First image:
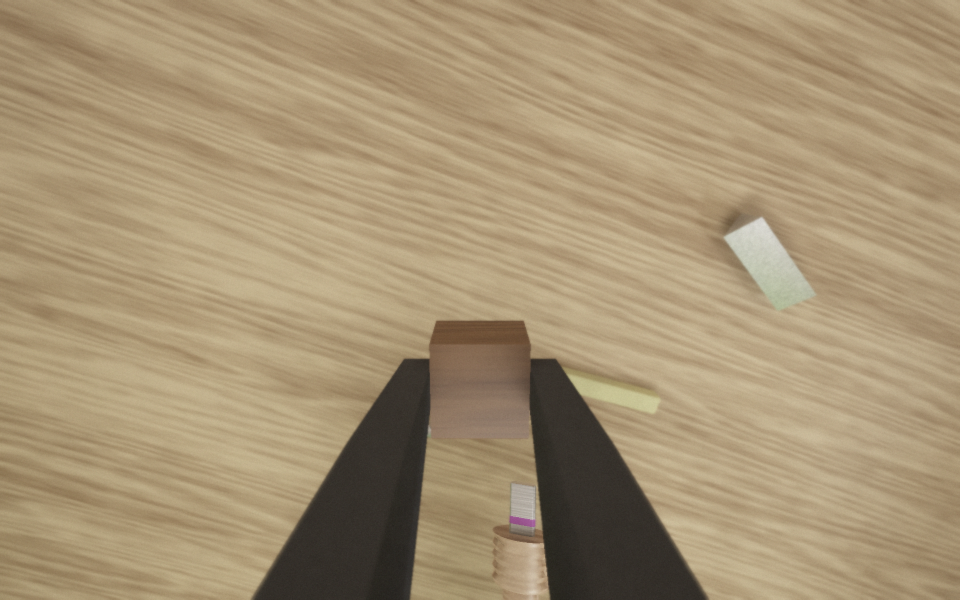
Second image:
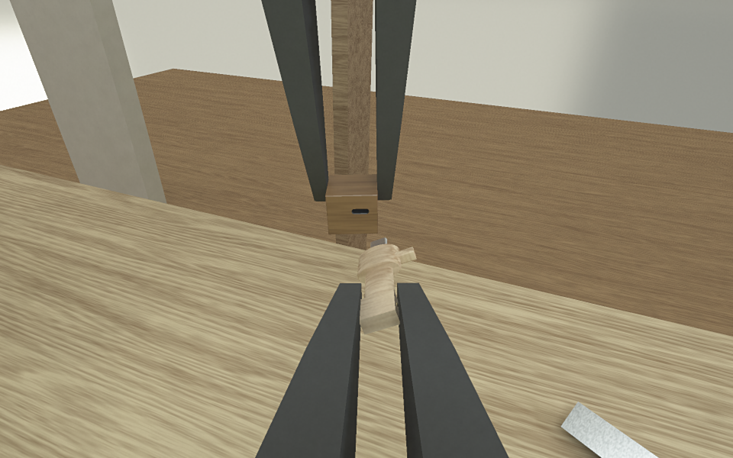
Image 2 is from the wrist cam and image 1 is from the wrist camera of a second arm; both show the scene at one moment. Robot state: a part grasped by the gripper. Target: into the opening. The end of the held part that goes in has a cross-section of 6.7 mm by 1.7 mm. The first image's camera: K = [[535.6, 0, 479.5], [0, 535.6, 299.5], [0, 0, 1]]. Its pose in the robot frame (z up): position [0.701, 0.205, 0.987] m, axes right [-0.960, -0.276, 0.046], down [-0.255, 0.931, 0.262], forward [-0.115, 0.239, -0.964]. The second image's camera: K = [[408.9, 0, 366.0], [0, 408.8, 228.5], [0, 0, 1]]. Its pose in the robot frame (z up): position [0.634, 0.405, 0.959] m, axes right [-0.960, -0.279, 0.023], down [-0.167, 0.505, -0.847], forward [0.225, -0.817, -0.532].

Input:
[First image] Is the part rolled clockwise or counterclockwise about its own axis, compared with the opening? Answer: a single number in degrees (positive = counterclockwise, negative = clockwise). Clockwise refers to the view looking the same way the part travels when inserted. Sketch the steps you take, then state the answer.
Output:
Across its tip, its midline runs from (510, 481) to (536, 485)
Matched to the opening, that would run from (509, 483) to (536, 483)
So it's rolled about 19° counterclockwise
Answer: 19

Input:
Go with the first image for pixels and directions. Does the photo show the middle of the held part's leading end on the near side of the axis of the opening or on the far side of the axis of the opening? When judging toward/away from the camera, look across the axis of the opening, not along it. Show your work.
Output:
The first image: tip at (523, 483), opening at (494, 424)
The second image: tip at (378, 241), opening at (360, 211)
Let g be the gap along the axis, d the offset away from the first image's camera, and s the offset to the right in the first image
s ≈ 7.1 mm
In the first image it looks 14.3 mm out along the axis: 0.9 g - 0.45 d + 0.01 s = 14.3
In the second image it looks 11.3 mm out along the axis: 0.47 g + 0.88 d - 0.11 s = 11.3
Solving: g = 17.9 mm, d = 4.2 mm
Answer: far side

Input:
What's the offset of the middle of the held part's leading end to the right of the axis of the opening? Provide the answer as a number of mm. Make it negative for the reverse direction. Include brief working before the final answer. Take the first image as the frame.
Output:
Tip at (523, 483), opening at (494, 424)
Gap along the axis ≈ 17.9 mm
Pushed straight in, it lands at (524, 417)
Its miss has a component of 29.7 px right
Scale that way ≈ 4.21 px/mm
Offset = 29.7 / 4.21 = 7.1 mm
Answer: 7.1

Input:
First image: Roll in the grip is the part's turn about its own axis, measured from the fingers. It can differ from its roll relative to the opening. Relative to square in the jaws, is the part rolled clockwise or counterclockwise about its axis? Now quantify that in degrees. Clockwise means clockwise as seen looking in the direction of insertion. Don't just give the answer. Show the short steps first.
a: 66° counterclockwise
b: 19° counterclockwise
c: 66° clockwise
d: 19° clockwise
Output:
Across its tip, its midline runs from (510, 481) to (536, 485)
Square in the fingers, that would run from (509, 483) to (536, 483)
So it's rolled about 19° counterclockwise
Answer: b

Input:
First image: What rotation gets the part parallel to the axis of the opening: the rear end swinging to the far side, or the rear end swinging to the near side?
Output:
far side

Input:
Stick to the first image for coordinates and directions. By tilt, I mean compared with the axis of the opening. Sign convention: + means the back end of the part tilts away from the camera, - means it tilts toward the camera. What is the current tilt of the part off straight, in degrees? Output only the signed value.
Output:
-9
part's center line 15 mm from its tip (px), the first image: (521, 541)
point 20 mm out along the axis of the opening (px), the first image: (494, 499)
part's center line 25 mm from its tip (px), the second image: (379, 271)
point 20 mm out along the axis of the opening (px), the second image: (359, 236)
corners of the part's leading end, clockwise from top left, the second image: (370, 242), (386, 236), (387, 240), (371, 245)
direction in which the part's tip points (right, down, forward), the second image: [0.02, -0.36, 0.93]
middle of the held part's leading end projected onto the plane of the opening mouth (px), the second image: (377, 218)
